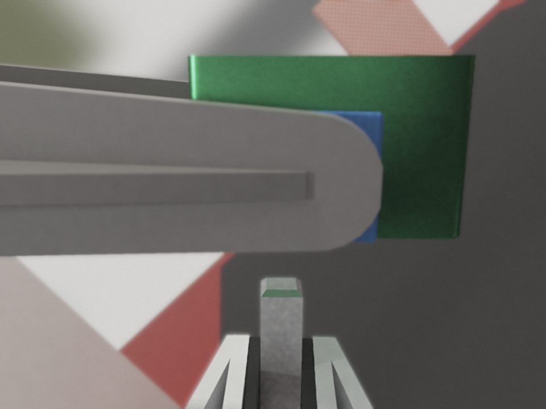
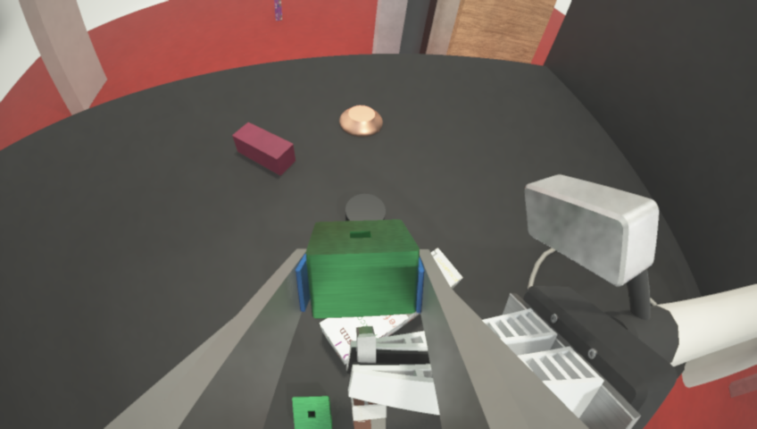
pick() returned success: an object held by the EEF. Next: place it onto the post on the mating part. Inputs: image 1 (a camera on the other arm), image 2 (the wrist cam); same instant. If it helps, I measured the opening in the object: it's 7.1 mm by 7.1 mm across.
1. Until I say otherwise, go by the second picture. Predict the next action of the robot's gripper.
Twist the object 3 degrees anticlockwise, as seen from its back end. Shift the object 0.9 mm to the right and 5.9 mm toward the viewer. Then push it straight on.
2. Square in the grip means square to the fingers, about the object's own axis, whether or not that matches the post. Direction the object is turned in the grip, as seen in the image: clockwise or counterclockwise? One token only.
counterclockwise
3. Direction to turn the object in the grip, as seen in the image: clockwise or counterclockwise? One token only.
clockwise
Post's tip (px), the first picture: (281, 283)
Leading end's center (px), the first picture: (320, 205)
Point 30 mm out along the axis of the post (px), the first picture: (283, 93)
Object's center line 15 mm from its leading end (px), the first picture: (322, 107)
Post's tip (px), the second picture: (365, 329)
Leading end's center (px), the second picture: (362, 291)
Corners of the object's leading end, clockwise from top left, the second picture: (319, 273), (400, 269), (417, 313), (311, 319)
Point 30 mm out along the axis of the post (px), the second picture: (363, 254)
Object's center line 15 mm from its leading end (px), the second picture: (361, 253)
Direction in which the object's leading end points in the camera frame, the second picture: [0.00, 0.97, 0.26]
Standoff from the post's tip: 13.0 mm
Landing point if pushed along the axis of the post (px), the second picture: (362, 320)
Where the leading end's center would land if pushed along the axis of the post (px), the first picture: (318, 282)
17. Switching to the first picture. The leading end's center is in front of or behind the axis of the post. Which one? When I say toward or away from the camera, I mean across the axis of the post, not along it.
Behind
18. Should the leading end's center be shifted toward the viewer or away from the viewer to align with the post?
Toward
